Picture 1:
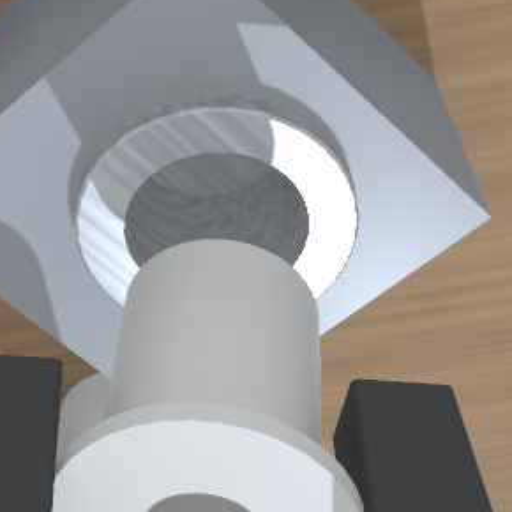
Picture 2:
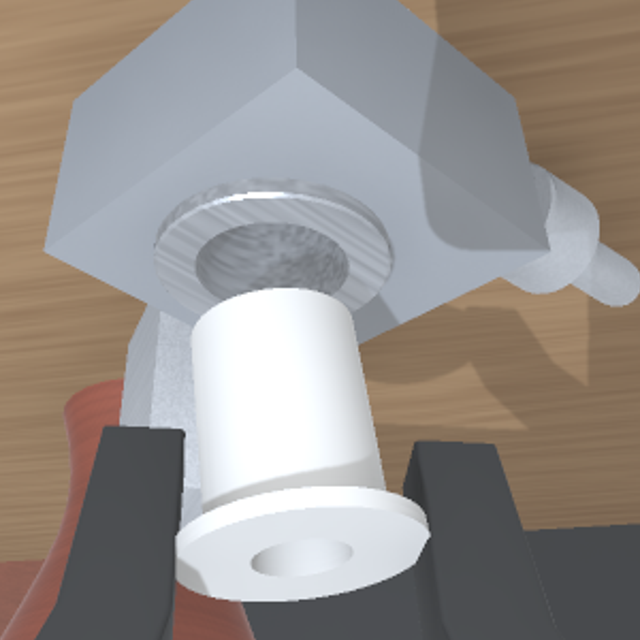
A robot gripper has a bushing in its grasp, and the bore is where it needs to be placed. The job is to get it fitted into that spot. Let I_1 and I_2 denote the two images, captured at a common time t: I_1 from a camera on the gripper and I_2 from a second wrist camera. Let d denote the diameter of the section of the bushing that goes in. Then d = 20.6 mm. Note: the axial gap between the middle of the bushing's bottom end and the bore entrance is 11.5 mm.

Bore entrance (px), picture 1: (216, 228)
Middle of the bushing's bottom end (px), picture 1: (220, 316)
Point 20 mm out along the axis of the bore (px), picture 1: (228, 357)
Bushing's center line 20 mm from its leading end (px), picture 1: (208, 467)
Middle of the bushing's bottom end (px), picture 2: (272, 333)
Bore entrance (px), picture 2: (271, 269)
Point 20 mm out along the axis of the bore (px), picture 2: (271, 405)
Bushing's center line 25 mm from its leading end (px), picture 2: (298, 534)
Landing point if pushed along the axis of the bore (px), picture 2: (272, 258)
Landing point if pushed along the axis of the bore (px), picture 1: (214, 245)

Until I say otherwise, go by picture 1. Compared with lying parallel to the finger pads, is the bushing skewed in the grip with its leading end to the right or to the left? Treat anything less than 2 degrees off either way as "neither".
Right

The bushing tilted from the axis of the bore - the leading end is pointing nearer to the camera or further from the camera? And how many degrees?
Further, 1 degree

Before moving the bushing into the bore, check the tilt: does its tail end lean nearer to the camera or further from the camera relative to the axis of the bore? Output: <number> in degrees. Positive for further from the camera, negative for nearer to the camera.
-1

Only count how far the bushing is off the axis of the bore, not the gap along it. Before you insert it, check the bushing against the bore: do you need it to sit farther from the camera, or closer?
Closer

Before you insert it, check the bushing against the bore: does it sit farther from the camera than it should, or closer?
Farther

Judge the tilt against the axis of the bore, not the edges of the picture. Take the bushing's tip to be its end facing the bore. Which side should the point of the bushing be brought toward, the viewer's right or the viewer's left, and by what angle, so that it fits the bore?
The viewer's left, 7°

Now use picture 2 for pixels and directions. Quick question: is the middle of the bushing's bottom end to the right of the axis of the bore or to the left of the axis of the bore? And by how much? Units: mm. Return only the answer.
0 mm
